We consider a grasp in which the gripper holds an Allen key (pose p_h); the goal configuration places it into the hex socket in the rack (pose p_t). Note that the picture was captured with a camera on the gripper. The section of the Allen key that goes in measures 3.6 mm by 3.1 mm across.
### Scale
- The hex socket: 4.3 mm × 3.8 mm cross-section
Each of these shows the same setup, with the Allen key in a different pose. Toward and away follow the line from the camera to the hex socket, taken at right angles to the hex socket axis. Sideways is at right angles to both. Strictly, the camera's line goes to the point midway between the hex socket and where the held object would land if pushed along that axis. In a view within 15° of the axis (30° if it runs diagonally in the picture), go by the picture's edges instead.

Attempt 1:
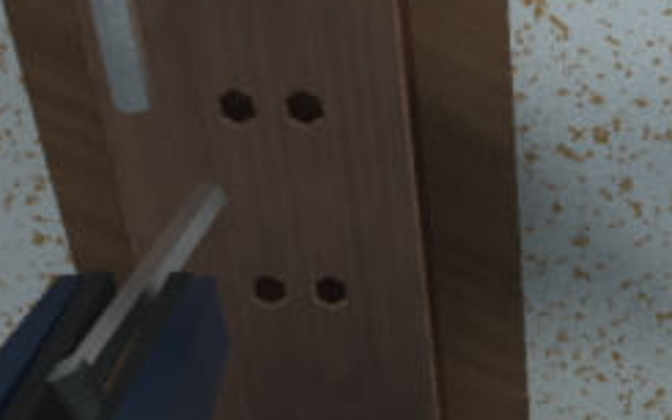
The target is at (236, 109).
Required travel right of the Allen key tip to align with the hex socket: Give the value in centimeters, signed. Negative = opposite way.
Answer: -0.2
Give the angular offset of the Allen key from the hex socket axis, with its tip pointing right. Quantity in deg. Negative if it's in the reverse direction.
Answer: 4
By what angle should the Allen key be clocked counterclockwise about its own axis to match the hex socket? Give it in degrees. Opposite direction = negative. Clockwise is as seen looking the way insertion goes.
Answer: -22
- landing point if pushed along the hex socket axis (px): (263, 95)

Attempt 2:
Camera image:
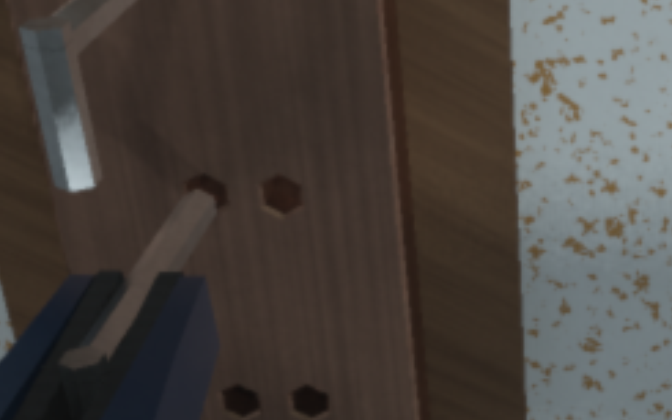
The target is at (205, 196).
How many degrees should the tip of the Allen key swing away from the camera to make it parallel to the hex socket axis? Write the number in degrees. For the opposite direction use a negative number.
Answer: 0
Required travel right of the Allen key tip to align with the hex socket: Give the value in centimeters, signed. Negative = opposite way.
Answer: 0.0
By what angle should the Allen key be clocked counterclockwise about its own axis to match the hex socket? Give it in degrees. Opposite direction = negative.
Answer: 0
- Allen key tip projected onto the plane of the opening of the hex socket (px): (205, 196)

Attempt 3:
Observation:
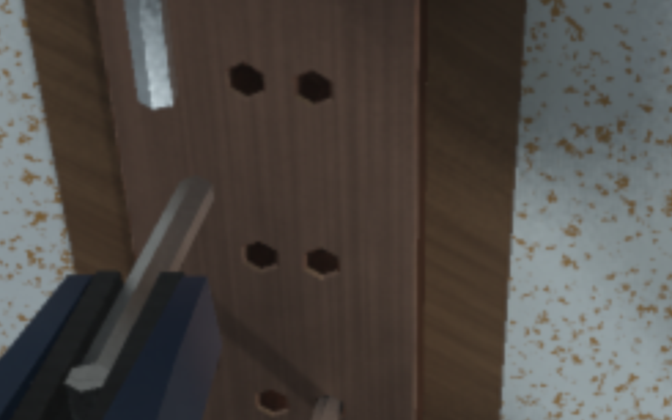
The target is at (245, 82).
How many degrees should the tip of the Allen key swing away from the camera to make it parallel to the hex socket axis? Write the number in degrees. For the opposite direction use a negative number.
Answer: -3
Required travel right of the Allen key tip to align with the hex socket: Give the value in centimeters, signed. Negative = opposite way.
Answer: -0.1
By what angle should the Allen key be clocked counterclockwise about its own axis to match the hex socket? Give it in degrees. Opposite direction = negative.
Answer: -1
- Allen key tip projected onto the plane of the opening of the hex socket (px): (257, 68)

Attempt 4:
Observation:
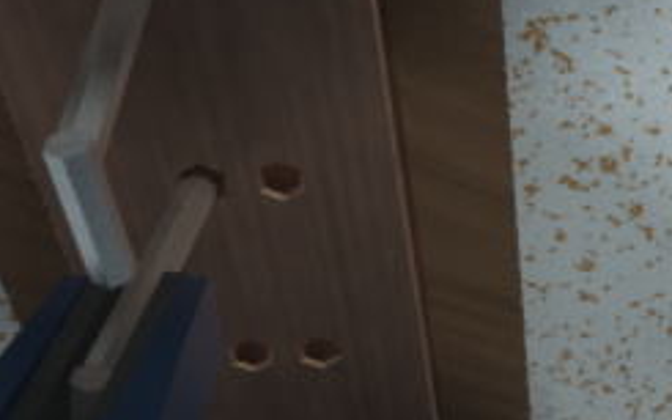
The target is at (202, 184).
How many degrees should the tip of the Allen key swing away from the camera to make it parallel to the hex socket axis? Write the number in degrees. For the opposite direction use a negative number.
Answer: -7
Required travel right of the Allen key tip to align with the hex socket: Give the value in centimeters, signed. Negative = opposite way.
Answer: 0.0
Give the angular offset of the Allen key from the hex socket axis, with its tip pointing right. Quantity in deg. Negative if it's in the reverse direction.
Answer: 8
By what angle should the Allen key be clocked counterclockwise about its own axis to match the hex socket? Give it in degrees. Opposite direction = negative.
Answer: 11
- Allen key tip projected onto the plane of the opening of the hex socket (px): (200, 186)

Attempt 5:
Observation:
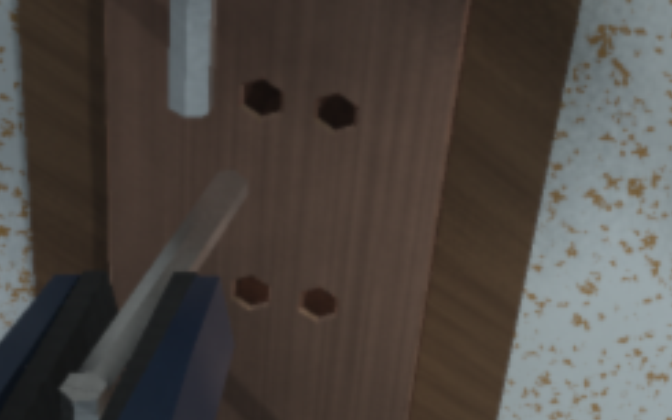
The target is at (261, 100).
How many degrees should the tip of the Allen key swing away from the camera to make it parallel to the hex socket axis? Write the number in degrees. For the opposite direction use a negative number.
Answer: 7
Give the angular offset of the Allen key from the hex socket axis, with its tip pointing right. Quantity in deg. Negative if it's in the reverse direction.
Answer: 5
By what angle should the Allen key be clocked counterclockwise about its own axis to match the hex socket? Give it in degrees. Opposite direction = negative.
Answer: 1
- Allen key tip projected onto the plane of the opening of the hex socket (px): (258, 130)

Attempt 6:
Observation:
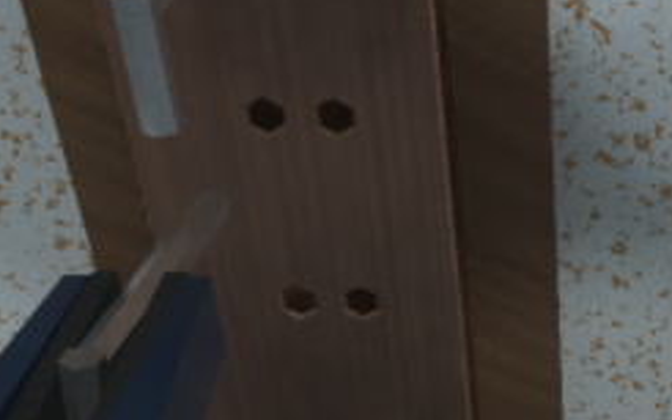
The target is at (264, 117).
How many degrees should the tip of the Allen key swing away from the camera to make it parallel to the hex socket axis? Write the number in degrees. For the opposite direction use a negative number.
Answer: -5
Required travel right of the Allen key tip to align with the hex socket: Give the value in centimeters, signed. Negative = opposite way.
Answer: 0.1
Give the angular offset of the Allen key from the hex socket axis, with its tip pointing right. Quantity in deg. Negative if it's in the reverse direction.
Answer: 5
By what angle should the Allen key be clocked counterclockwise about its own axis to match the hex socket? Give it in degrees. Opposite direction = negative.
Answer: 4
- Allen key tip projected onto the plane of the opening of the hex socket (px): (255, 123)
